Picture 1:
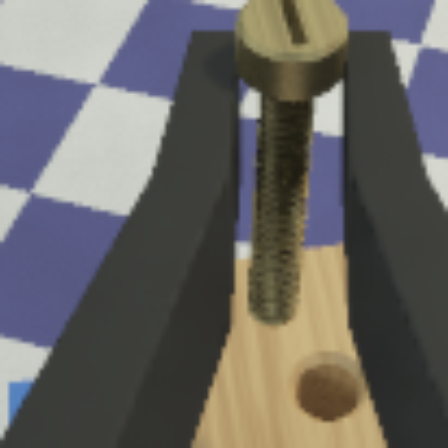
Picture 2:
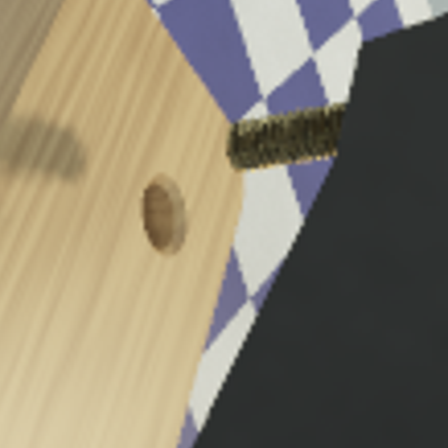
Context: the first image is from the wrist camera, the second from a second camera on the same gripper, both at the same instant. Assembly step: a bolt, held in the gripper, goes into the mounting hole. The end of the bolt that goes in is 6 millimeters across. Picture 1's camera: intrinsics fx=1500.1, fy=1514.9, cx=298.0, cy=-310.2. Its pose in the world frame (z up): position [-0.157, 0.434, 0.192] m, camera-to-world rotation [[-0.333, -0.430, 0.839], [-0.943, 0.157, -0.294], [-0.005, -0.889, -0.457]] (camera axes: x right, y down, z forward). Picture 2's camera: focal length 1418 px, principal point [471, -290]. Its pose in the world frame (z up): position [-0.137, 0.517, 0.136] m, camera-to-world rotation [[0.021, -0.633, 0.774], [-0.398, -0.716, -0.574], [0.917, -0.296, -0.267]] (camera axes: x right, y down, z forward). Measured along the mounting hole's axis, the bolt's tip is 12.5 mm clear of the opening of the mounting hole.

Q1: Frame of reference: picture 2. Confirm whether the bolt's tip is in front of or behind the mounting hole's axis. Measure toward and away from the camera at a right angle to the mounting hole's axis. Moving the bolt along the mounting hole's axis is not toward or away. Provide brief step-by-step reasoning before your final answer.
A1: Picture 2: leading end at [236, 147], mounting hole at [165, 214]
Picture 1: leading end at [272, 306], mounting hole at [327, 386]
Let g be the gap along the axis, d the offset away from picture 2's camera, and s the offset downward in picture 2
s ≈ -5.5 mm
In picture 2 it looks 9.0 mm out along the axis: 0.85 g + 0.53 d + 0.01 s = 9.0
In picture 1 it looks -6.3 mm across the axis (right is positive): 0.53 d + 0.85 s = -6.3
Solving: g = 12.6 mm, d = -3.1 mm
Final answer: In front
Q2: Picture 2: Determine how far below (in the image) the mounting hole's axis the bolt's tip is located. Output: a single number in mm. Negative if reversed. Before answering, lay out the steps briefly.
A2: Leading end at [236, 147], mounting hole at [165, 214]
Gap along the axis ≈ 12.5 mm
Pushed straight in, it lands at [143, 170]
Its miss has a component of 48.4 px toward the top of the picture
Scale that way ≈ 8.81 px/mm
Offset = 48.4 / 8.81 = 5.5 mm
Final answer: -5.5
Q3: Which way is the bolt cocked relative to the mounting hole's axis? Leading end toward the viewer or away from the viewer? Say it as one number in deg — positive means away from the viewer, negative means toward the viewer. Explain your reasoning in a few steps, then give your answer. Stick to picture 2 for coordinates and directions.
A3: If it were straight, the bolt would be seen about 61° from end-on
It's seen about 63° from end-on
Its tail end leans 63 - 61 = 2° away from the viewer, so its leading end points toward the viewer
Final answer: -2
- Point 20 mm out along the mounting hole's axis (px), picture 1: [328, 261]
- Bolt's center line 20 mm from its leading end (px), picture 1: [281, 173]
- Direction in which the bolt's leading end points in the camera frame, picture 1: [-0.06, 0.89, 0.45]
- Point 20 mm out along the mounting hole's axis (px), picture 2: [314, 179]
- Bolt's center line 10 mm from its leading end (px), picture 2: [315, 133]
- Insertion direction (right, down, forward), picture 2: [-0.92, 0.30, 0.27]
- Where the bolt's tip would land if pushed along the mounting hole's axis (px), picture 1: [274, 382]
